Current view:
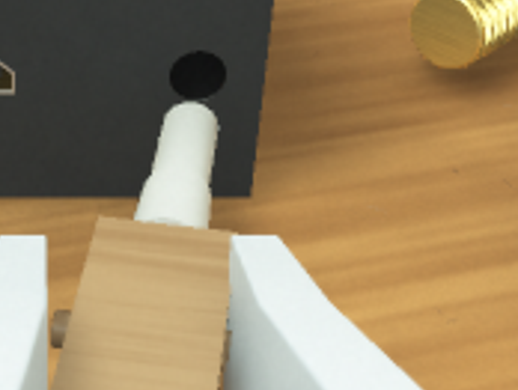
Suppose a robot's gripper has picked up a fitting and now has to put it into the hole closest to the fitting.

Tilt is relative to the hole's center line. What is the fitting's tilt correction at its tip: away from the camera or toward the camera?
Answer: The tip needs 3° toward the camera.
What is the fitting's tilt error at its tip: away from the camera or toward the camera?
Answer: The tip is off by 3° away from the camera.
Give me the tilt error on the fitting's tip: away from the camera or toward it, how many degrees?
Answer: Away from the camera, 3°
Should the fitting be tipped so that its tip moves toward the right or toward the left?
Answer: Its tip should move toward the left.
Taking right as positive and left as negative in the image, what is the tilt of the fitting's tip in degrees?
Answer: 11°
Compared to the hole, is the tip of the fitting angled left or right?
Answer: Right.
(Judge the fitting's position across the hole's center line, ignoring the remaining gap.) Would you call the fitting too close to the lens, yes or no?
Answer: No
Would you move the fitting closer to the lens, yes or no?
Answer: Yes
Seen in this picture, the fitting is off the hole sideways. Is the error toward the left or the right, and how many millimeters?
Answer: Toward the left, 2.3 mm
